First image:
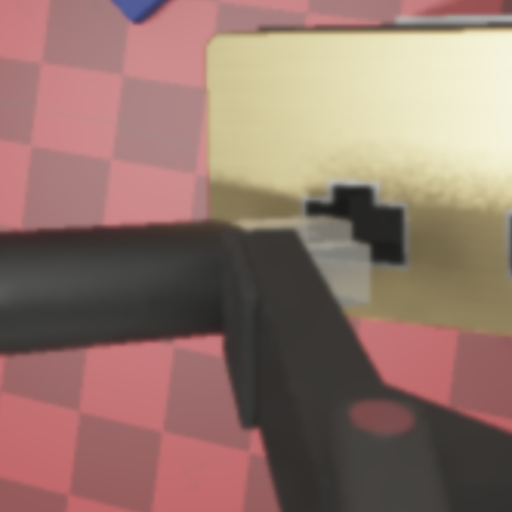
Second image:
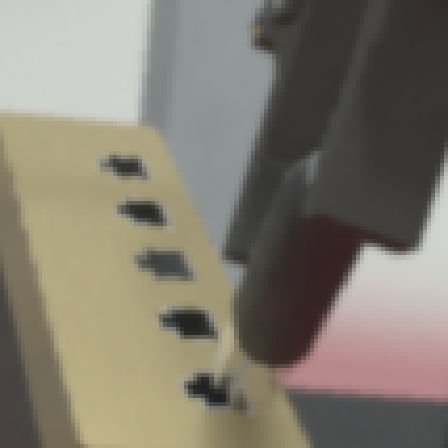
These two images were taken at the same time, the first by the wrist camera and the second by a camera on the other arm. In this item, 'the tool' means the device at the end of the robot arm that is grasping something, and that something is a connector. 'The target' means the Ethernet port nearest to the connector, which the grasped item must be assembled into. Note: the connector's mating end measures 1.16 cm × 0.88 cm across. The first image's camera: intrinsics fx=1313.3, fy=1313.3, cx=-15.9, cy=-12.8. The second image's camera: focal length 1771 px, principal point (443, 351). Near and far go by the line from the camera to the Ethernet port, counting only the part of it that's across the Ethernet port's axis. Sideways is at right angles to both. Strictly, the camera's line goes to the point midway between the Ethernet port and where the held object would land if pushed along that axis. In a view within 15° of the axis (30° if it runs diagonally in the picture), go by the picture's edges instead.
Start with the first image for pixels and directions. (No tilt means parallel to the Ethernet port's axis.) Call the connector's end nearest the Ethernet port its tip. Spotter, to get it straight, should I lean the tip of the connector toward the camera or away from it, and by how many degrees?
Away from the camera, 29°
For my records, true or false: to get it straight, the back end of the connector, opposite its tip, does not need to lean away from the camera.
True
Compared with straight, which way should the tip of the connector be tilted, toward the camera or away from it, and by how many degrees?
Away from the camera, 29°
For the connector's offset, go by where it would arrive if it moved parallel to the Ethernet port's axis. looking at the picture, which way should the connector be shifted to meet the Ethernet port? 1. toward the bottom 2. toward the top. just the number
2
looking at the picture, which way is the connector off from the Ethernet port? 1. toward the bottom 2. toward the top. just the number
1
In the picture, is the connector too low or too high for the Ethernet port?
It's too low in the picture.
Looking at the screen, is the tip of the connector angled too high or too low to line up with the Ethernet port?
Too low
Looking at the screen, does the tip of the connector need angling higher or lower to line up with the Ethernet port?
Higher
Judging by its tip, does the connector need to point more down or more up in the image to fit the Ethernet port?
up
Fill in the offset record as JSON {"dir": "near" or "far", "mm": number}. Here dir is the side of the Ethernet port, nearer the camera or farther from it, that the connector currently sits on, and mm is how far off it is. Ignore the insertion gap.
{"dir": "far", "mm": 2.3}
